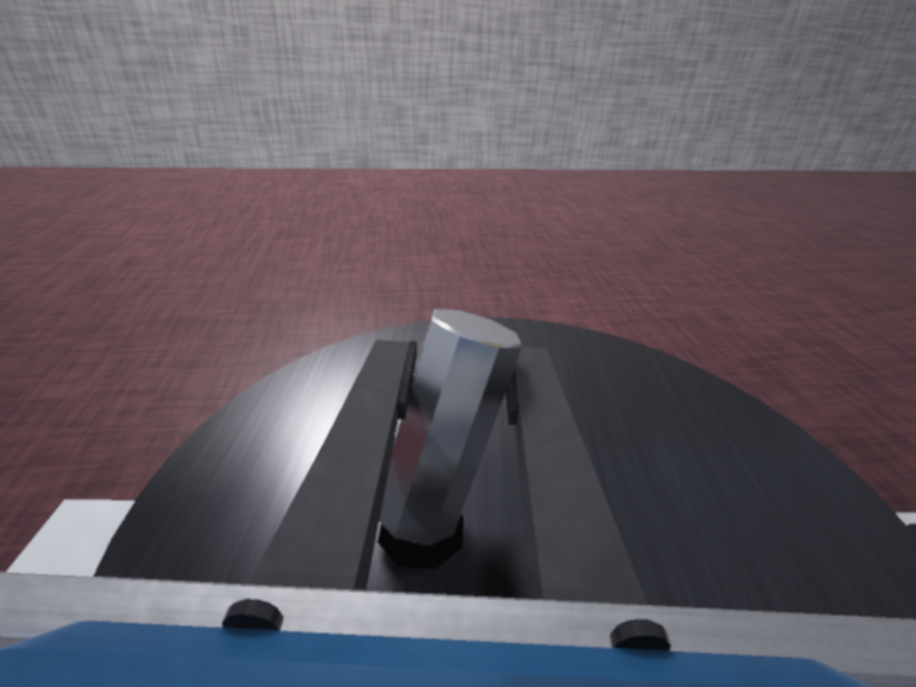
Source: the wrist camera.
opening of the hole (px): [421, 529]
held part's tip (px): [414, 515]
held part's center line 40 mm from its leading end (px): [472, 341]
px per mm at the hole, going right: 4.7
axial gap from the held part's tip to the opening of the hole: 0.003 m
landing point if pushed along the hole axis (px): [414, 524]
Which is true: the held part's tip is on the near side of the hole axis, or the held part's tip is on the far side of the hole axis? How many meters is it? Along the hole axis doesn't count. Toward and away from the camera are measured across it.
far side, 0.001 m
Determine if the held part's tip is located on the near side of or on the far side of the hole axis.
far side
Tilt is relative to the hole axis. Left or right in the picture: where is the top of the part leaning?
Right
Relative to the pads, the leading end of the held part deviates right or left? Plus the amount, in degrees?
left, 15°
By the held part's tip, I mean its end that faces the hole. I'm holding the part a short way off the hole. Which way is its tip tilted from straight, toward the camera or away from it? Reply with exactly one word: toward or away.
toward
